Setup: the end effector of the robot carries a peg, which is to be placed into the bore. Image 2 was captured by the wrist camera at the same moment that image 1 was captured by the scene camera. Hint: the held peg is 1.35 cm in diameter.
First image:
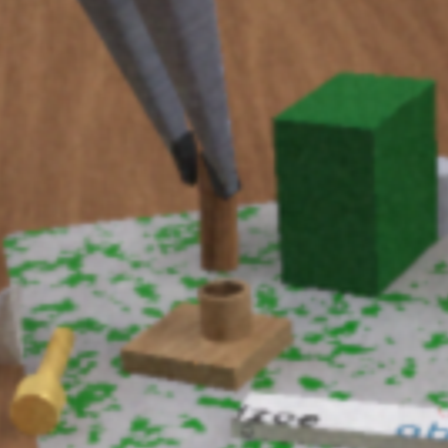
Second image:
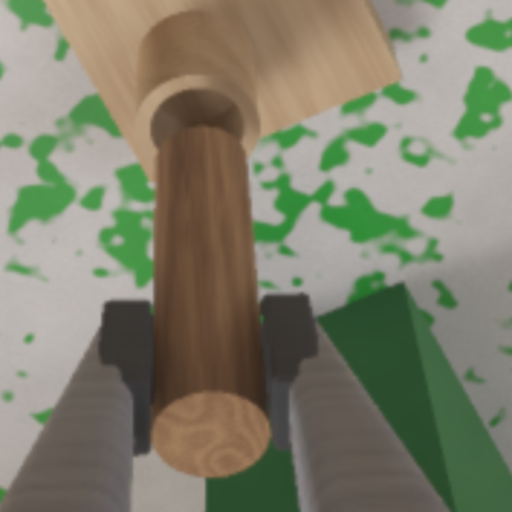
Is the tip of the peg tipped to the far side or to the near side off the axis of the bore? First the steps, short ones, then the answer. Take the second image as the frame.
Tip at (201, 163)
30 mm back along its center line: (207, 347)
If it were straight, that would be at (208, 336)
The difference has a component of 11.8 px to the far side
At about 6.55 px/mm, that's 11.8 / 6.55 = 1.8 mm
Its rear end leans asin(1.8 / 30) = 3° that way, so its tip points to the near side
Answer: Near side
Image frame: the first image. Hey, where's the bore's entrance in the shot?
(224, 289)
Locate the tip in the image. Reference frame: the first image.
(219, 266)
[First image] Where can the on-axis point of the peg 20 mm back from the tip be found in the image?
(218, 210)
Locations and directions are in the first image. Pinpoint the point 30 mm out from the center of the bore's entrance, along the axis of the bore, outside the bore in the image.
(217, 207)
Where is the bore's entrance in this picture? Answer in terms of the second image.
(197, 128)
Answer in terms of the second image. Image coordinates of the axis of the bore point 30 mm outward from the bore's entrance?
(203, 285)
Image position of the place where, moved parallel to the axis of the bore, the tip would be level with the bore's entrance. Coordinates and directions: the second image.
(199, 123)
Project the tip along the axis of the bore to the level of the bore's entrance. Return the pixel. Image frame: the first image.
(221, 289)
